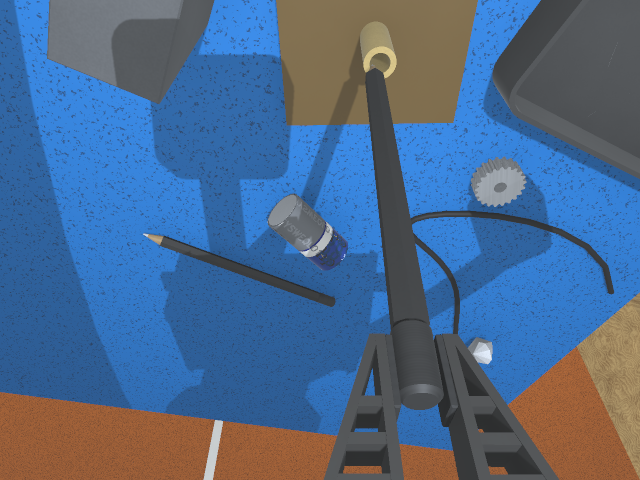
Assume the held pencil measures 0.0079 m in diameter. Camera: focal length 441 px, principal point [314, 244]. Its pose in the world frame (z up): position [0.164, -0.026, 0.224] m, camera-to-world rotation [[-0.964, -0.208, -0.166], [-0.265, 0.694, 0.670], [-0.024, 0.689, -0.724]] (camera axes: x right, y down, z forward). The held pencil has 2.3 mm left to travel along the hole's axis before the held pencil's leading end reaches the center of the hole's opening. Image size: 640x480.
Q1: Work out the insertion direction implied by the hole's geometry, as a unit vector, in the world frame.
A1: [0.00, 0.00, -1.00]
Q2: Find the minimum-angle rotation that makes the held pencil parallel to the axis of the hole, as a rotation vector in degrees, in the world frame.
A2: [-1, -1, 0]
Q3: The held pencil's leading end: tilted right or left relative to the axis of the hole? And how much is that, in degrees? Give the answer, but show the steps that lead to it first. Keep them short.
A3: Leading end at [372, 65]
50 mm back along its center line: [380, 122]
If it were straight, that would be at [383, 124]
The difference has a component of 1.9 px left
At about 3.05 px/mm, that's 1.9 / 3.05 = 0.6 mm
Its back end leans asin(0.6 / 50) = 1° that way, so its leading end points right
So: Right, 1°
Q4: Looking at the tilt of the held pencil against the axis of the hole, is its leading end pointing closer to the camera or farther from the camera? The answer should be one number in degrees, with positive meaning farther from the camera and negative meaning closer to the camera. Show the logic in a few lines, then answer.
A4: If it were straight, the held pencil would be seen about 22° from end-on
It's seen about 21° from end-on
Its back end leans 22 - 21 = 1° closer to the camera, so its leading end points farther from the camera
So: 1
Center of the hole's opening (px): [380, 63]
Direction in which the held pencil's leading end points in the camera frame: [0.04, -0.68, 0.73]
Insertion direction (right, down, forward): [0.02, -0.69, 0.72]
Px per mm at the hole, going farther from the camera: 2.3
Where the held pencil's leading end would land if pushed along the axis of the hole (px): [372, 63]
